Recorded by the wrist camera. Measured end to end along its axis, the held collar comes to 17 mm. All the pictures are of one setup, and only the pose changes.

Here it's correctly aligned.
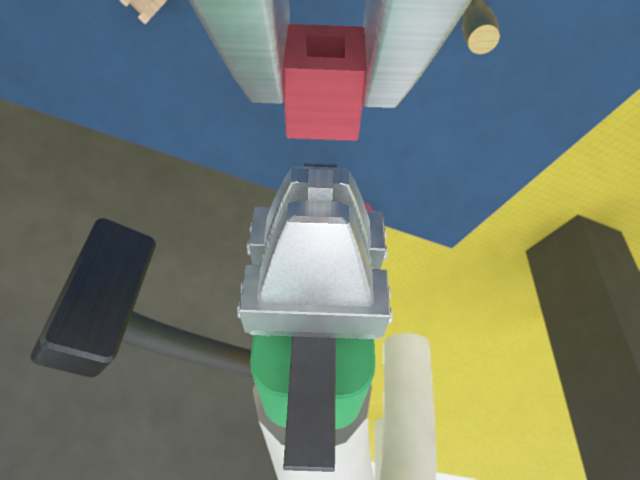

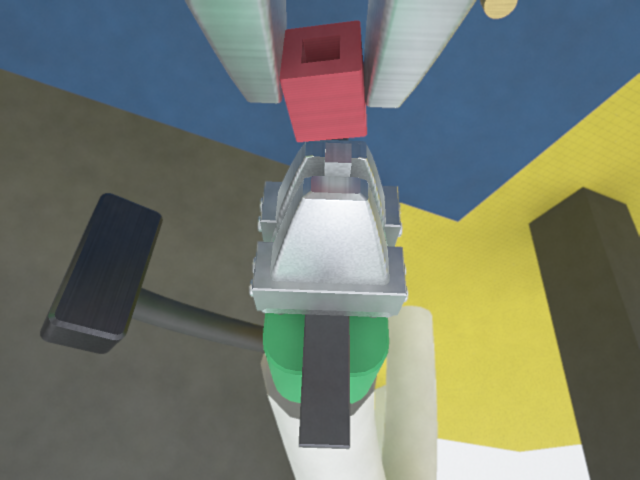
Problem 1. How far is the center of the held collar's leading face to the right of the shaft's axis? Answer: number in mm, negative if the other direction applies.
-2
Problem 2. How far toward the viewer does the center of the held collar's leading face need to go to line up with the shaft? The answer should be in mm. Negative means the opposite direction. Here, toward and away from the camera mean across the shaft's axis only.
0
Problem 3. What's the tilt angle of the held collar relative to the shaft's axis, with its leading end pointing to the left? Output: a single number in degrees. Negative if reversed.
-10
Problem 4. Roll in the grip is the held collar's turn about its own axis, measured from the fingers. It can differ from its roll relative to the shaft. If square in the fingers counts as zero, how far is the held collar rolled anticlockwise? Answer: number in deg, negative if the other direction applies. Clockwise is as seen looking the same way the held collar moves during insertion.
0
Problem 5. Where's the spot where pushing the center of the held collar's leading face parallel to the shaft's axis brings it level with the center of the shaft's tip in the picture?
(329, 153)

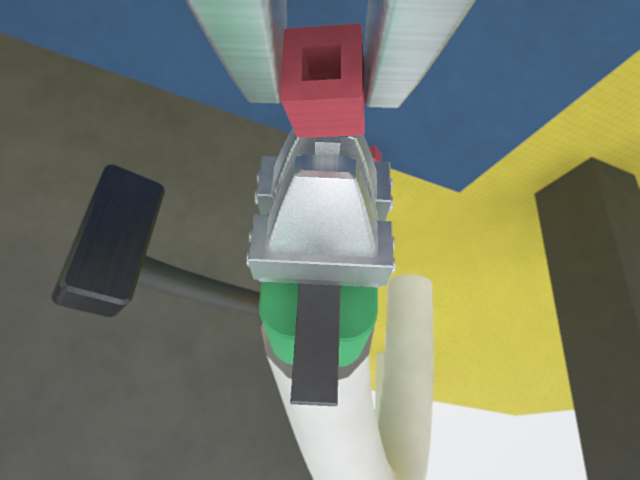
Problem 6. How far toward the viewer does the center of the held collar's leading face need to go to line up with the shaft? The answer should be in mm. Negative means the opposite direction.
-4
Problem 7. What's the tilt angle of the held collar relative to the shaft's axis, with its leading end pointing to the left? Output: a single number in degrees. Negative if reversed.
-7
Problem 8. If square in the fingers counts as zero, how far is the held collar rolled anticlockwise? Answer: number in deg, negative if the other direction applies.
1
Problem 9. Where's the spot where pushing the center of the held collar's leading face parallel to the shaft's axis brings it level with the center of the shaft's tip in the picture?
(328, 145)

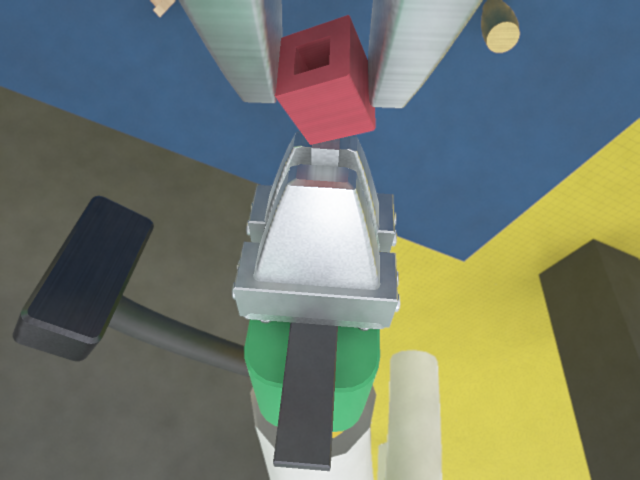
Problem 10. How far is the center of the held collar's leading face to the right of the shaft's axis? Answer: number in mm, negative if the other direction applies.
3
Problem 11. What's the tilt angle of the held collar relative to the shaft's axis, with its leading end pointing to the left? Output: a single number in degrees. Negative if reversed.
-24
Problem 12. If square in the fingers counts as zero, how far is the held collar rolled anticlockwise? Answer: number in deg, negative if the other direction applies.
0
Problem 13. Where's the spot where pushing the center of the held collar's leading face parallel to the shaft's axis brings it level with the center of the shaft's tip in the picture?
(339, 140)

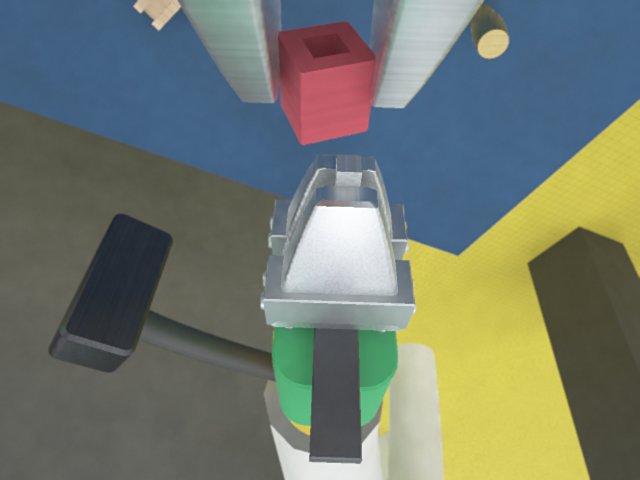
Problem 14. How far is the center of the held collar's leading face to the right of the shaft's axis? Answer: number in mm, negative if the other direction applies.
-7
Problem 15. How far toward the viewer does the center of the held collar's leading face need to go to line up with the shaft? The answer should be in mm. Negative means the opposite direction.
-5
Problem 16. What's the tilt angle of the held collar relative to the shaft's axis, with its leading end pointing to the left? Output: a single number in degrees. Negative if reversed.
0
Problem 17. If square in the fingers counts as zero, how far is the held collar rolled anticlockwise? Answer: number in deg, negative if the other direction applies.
22
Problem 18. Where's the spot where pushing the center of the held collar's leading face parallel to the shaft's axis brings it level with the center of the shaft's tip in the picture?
(321, 175)

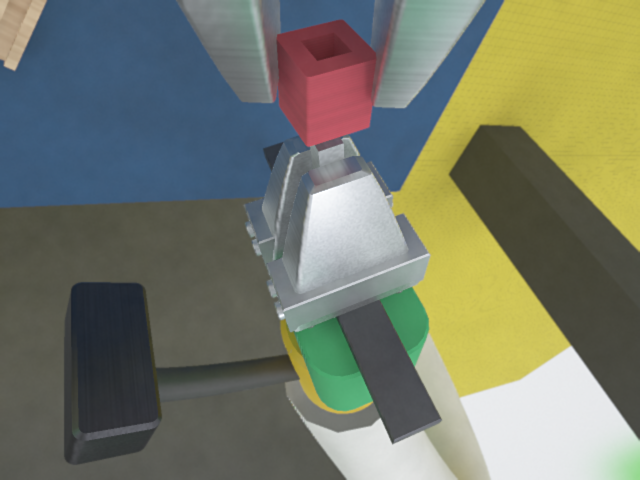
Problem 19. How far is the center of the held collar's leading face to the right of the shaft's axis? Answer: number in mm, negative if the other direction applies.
0
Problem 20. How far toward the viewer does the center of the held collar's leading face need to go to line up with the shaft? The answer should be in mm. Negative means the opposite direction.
-1
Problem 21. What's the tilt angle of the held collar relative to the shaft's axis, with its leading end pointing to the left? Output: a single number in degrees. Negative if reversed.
5
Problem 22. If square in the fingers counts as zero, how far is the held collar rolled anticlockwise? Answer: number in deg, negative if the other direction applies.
28
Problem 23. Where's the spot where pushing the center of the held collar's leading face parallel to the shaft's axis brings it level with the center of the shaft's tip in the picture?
(325, 143)

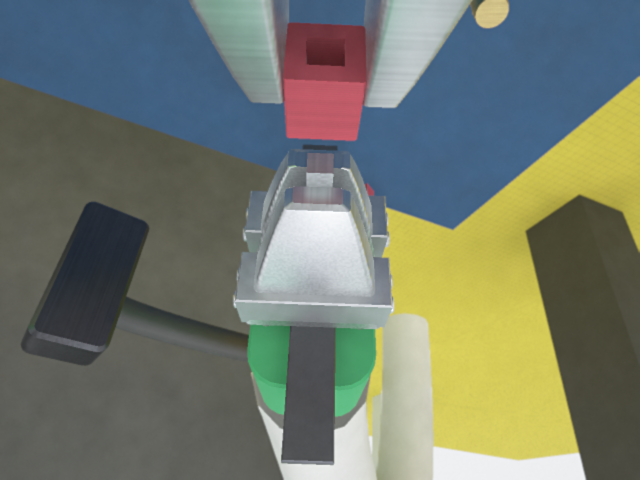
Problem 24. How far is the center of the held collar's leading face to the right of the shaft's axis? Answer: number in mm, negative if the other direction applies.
0
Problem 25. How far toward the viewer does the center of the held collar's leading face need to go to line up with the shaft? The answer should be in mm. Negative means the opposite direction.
4
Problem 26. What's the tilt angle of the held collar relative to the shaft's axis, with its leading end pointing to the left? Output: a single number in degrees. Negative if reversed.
1
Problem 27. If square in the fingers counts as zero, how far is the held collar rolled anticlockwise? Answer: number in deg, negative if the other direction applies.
0
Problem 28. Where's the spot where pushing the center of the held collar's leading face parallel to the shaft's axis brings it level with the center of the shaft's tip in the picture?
(320, 151)

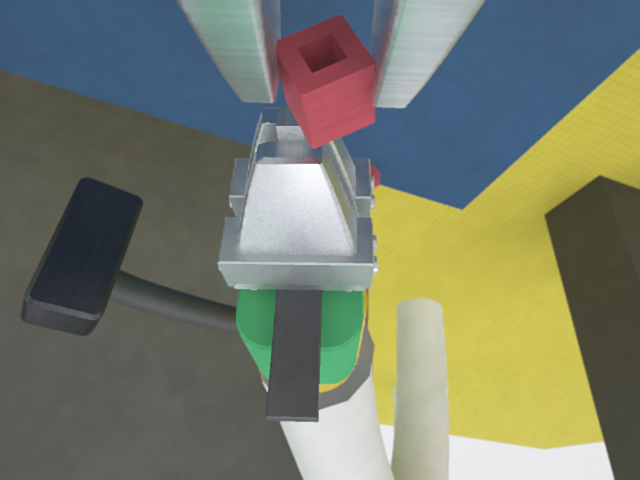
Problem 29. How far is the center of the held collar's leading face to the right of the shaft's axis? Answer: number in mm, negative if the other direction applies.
9
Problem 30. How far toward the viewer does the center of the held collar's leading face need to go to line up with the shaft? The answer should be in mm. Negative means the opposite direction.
-6
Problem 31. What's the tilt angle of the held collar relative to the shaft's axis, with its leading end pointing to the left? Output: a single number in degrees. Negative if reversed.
-5
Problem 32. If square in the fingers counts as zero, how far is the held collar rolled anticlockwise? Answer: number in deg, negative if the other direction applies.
26
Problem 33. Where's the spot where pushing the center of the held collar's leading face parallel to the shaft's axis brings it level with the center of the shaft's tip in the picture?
(329, 132)
